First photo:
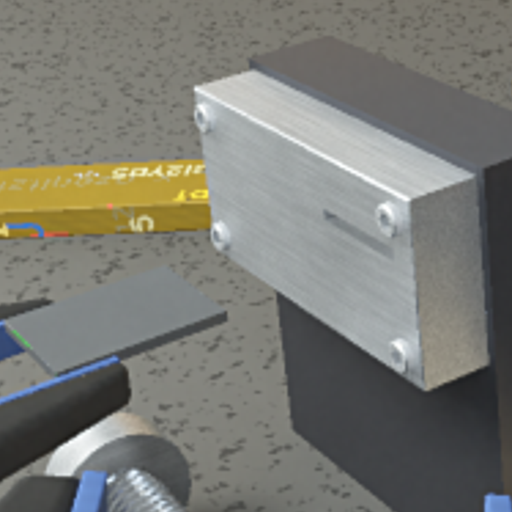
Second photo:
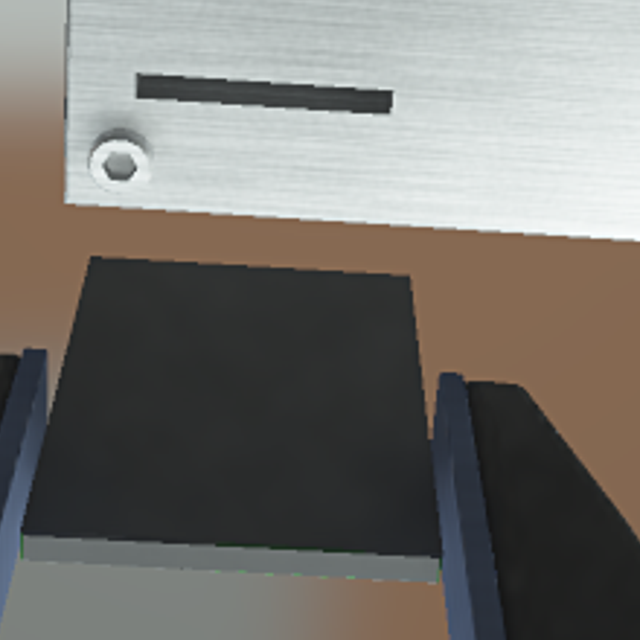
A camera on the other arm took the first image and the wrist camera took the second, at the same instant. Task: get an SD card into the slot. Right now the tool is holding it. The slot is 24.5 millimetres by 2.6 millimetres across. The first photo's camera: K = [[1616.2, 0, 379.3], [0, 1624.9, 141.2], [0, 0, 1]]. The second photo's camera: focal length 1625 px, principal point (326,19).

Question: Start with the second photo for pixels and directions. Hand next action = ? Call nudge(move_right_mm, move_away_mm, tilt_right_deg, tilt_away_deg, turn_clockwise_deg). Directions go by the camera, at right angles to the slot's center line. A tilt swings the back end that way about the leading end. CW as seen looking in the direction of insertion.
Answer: nudge(-0.1, 0.0, 0, 0, 0)
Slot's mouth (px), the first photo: (357,234)
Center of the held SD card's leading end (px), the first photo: (196,292)
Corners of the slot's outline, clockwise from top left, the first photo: (323,208), (393,248), (394,261), (324,220)
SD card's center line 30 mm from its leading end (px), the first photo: (40,347)
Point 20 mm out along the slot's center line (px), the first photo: (266,266)
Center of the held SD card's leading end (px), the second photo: (250,276)
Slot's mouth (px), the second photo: (264,94)
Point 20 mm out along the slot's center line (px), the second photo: (256,189)
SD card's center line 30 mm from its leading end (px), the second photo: (233,536)
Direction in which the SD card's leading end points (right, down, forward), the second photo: [-0.01, -0.35, 0.94]
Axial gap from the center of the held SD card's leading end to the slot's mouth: 34.6 mm
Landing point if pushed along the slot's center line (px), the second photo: (264,94)
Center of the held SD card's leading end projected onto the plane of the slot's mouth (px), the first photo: (357,234)
